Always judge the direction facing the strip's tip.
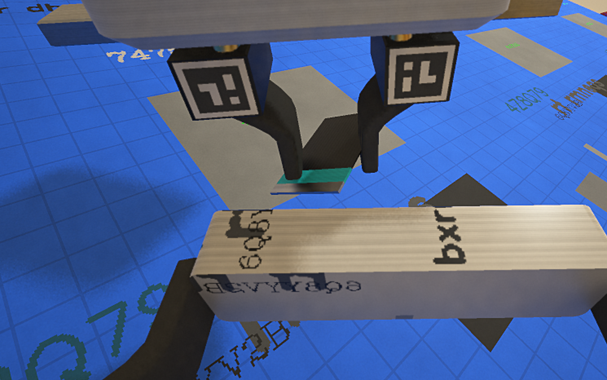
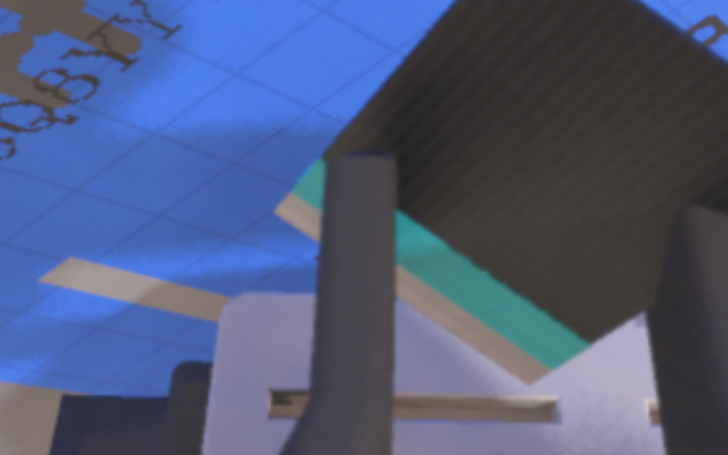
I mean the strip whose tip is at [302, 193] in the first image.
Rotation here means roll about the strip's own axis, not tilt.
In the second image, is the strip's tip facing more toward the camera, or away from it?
Away

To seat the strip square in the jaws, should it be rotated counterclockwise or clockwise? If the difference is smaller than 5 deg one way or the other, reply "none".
Clockwise
